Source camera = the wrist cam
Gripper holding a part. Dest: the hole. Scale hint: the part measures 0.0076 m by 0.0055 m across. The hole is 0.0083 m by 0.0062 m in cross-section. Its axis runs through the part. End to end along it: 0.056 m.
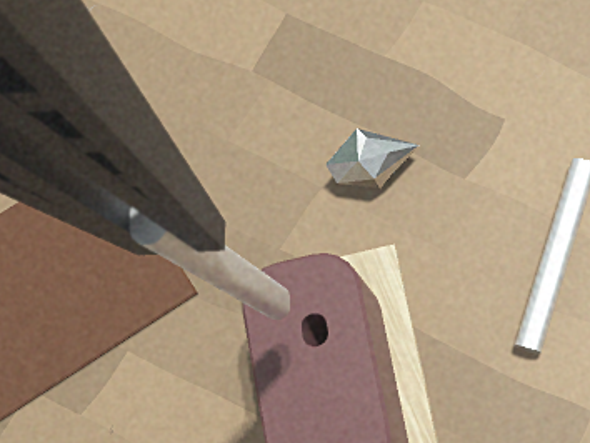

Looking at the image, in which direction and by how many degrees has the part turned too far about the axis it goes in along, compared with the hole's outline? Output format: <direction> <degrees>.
clockwise 11

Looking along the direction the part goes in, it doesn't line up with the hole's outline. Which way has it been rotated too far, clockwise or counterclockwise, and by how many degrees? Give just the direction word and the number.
clockwise 11

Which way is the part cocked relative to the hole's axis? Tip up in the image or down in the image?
up

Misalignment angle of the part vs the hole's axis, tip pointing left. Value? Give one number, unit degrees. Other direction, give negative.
1

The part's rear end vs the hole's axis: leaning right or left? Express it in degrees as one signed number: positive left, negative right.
-1

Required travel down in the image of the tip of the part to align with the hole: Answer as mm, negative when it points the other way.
-0.2

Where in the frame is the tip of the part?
[277, 302]

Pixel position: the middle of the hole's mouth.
[314, 329]

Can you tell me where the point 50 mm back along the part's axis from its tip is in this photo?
[168, 233]

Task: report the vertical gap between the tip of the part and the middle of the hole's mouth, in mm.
23.5 mm

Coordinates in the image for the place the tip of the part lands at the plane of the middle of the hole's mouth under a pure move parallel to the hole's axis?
[310, 330]

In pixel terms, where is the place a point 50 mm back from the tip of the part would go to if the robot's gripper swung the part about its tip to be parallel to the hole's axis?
[166, 211]

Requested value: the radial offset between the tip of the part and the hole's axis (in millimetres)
0.9 mm
